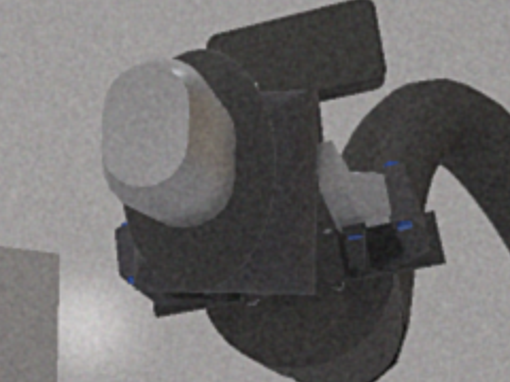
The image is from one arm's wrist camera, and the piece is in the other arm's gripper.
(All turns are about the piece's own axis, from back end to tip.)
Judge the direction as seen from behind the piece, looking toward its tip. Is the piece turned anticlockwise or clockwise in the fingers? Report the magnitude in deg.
12 degrees anticlockwise
